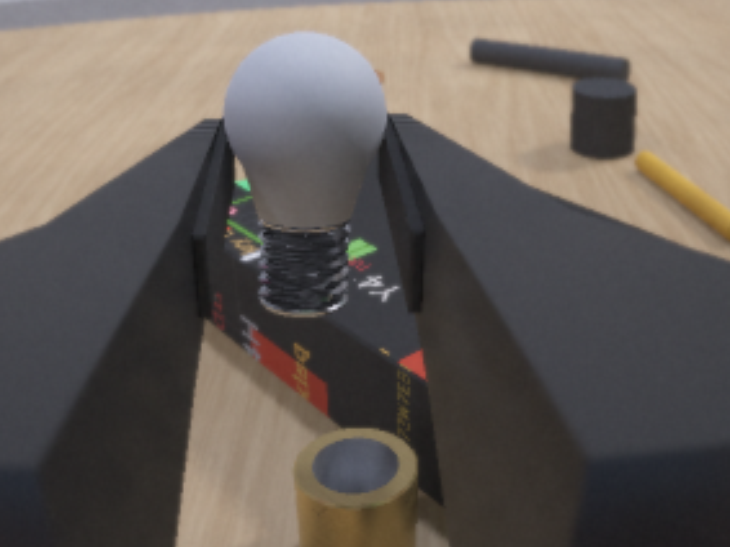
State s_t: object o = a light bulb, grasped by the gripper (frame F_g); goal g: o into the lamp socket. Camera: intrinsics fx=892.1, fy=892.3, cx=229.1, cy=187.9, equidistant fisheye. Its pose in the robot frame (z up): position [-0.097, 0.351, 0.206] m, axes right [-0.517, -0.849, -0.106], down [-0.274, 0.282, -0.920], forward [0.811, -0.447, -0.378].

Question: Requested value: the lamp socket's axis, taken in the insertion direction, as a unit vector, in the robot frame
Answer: [0.00, 0.00, -1.00]
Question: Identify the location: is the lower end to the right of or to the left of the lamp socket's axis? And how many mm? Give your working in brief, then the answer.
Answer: Lower end at [303, 301], lamp socket at [355, 464]
Gap along the axis ≈ 29.8 mm
Pushed straight in, it lands at [316, 472]
Its miss has a component of 39.8 px to the left
Scale that way ≈ 6.69 px/mm
Offset = 39.8 / 6.69 = 5.9 mm
Answer: Left, 5.9 mm
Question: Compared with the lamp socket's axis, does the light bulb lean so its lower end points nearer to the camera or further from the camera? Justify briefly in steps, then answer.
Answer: If it were straight, the light bulb would be seen about 60° from end-on
It's seen about 68° from end-on
Its top leans 68 - 60 = 8° further from the camera, so its lower end points nearer to the camera
Answer: Nearer
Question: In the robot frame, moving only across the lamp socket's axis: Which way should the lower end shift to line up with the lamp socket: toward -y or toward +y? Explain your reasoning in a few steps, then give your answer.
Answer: Move to the right ≈ 5.9 mm, along [-0.57, -0.82, 0.00]
Move further from the camera ≈ 1.2 mm, along [0.82, -0.57, 0.00]
y: 5.9 × -0.82 + 1.2 × -0.57 = -5.5 mm
Answer: -y
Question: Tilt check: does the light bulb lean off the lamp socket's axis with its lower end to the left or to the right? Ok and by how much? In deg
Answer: Left, 5°
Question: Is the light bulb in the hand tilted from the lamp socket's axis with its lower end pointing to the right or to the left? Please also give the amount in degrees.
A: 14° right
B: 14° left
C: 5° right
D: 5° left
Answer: D
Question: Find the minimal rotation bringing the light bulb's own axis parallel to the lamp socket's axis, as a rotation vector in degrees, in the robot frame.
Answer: [-8, -4, 0]
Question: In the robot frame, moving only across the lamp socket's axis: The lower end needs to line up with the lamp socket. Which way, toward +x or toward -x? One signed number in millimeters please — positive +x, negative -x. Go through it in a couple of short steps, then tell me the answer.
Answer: Move to the right ≈ 5.9 mm, along [-0.57, -0.82, 0.00]
Move further from the camera ≈ 1.2 mm, along [0.82, -0.57, 0.00]
x: 5.9 × -0.57 + 1.2 × 0.82 = -2.4 mm
Answer: -2.4
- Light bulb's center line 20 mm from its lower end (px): [304, 152]
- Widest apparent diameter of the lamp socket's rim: 87 px
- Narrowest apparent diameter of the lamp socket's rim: 56 px
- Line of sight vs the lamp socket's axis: 49°
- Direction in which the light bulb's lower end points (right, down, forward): [0.01, 0.97, 0.26]
